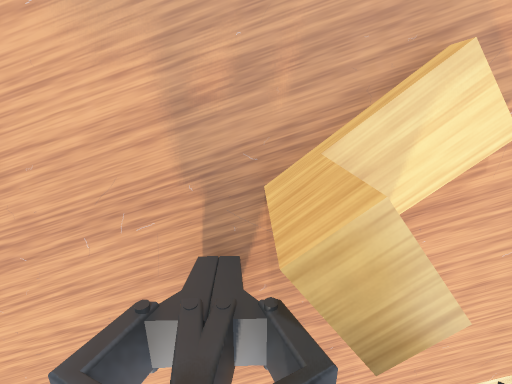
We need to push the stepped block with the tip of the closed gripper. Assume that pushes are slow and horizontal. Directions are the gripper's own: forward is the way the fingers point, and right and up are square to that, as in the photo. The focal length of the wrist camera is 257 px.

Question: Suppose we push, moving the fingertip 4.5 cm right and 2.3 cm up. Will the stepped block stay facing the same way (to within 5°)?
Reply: No.

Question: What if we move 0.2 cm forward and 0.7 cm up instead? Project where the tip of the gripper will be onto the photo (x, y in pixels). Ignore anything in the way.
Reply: (219, 258)

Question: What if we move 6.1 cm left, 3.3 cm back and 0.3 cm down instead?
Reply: (19, 347)
